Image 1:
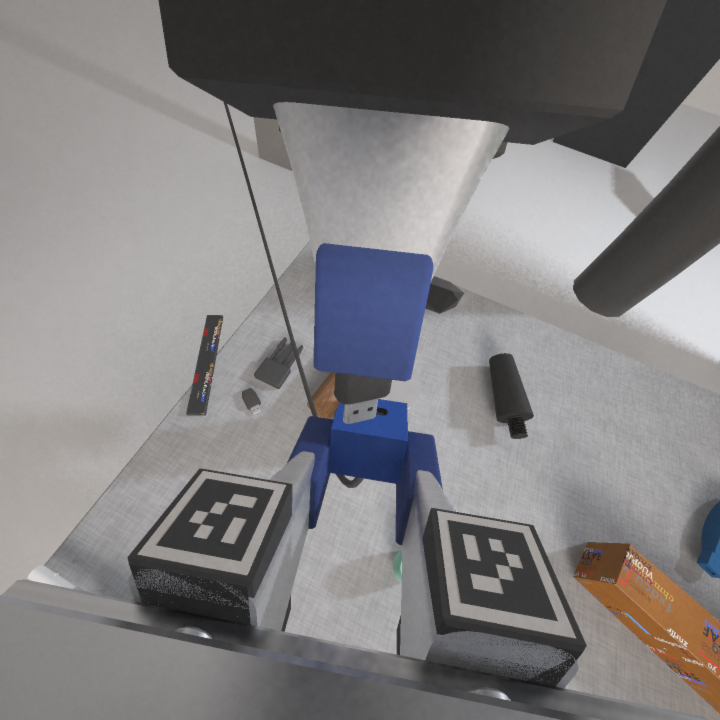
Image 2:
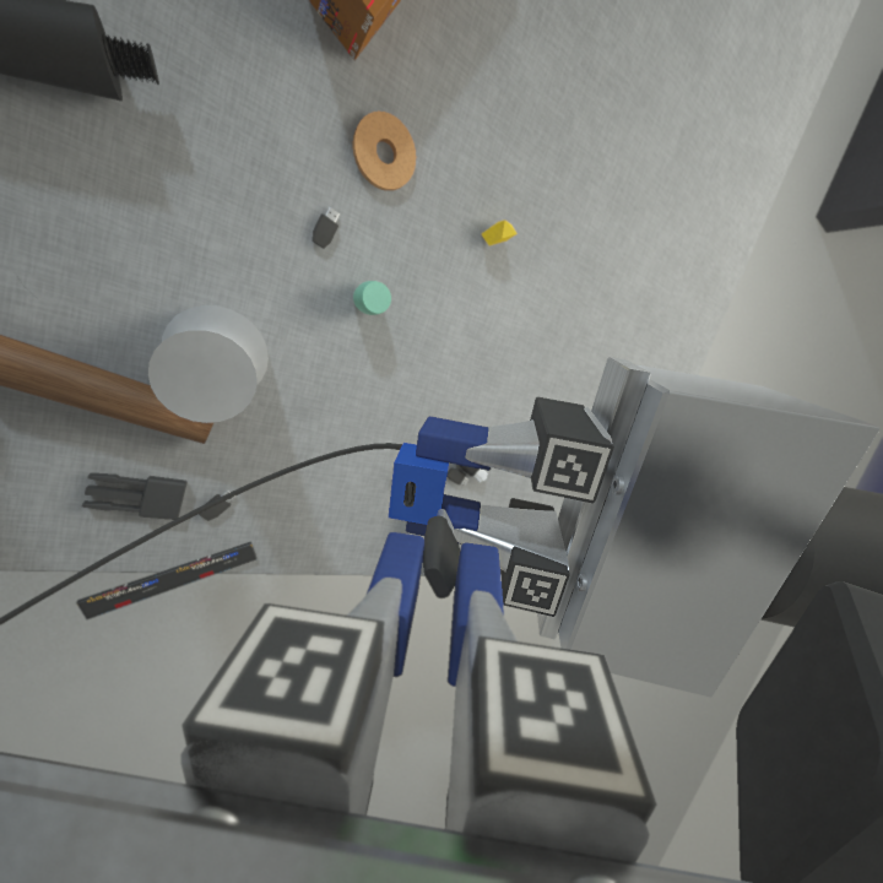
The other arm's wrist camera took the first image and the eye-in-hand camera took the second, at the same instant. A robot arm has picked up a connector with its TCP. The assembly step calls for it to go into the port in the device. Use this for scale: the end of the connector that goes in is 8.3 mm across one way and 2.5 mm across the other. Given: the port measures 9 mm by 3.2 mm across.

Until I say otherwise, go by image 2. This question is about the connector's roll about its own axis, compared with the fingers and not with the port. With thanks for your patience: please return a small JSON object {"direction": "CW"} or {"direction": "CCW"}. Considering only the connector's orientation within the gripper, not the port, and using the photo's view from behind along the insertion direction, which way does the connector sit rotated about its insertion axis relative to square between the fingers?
{"direction": "CCW"}
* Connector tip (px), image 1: (359, 418)

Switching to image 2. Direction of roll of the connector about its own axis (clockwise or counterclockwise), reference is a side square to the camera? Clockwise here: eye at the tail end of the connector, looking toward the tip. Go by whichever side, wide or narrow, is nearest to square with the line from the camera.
Counterclockwise
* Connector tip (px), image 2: (445, 520)

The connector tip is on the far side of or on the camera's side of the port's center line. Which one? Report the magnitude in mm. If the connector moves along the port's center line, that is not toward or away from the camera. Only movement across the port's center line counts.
2.0 mm to the far side
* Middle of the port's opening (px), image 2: (409, 494)
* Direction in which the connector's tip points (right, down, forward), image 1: [-0.09, 0.87, 0.48]

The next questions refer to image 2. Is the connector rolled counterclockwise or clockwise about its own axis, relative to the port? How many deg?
32° counterclockwise

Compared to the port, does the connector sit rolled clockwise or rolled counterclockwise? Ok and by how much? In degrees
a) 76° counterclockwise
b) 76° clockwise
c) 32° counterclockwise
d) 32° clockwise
c
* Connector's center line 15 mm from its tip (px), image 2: (441, 553)
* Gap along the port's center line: 6.2 mm
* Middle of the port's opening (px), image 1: (372, 410)
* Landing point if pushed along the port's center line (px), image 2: (447, 509)

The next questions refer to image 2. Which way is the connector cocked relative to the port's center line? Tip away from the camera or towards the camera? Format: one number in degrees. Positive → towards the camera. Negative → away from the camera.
0
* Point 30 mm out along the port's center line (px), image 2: (388, 559)
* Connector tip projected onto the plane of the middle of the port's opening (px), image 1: (357, 438)
